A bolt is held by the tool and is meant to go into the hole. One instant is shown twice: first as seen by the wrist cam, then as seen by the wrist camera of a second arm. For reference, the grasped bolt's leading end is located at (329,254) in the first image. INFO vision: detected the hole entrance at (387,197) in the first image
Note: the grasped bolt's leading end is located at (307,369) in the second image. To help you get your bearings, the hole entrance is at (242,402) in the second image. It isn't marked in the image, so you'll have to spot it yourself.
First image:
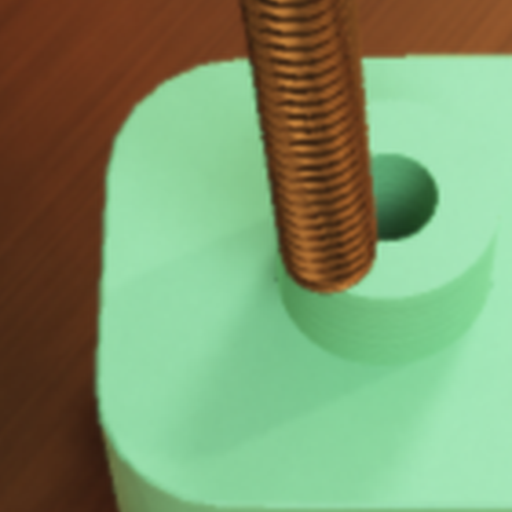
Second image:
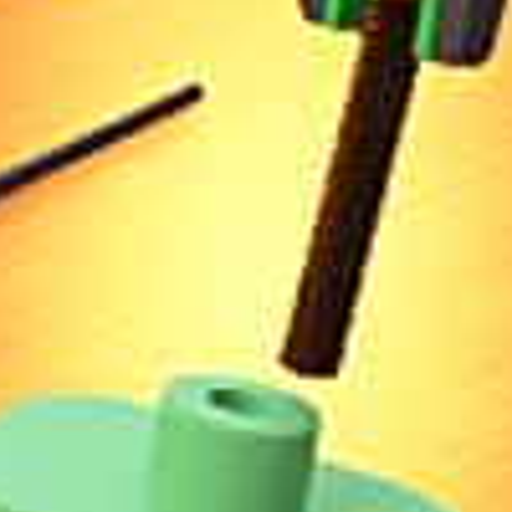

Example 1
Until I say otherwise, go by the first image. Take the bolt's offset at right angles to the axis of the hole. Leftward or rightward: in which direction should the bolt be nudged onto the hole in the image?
Rightward
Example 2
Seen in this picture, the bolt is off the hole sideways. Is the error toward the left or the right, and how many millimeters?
Toward the left, 4.6 mm
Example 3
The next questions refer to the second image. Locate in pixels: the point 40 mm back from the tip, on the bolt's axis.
(393,41)
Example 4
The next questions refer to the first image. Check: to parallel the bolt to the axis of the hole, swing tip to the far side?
yes
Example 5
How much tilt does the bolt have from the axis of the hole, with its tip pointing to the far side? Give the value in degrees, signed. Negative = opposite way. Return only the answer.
-2.0
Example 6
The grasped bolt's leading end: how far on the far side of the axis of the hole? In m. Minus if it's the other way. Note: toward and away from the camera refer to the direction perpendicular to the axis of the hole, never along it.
-0.0074
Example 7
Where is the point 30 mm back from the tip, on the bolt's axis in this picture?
(300,16)
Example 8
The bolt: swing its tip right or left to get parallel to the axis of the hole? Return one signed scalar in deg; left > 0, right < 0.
4.0
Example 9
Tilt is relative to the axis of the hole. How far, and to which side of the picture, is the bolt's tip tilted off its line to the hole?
4.0° to the right
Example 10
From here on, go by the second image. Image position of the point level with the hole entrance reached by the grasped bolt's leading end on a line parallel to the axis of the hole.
(302,398)
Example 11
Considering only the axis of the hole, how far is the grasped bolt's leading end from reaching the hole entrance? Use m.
0.0036 m
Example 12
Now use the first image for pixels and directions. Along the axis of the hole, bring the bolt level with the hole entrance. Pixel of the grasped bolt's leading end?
(329,276)
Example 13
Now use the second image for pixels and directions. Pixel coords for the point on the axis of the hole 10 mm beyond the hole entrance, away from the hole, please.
(258,319)
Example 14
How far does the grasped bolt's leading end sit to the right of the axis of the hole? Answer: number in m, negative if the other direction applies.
0.0066
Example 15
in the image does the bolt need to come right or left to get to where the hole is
left
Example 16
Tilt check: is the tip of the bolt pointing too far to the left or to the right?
left
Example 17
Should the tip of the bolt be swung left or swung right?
It should be swung right.
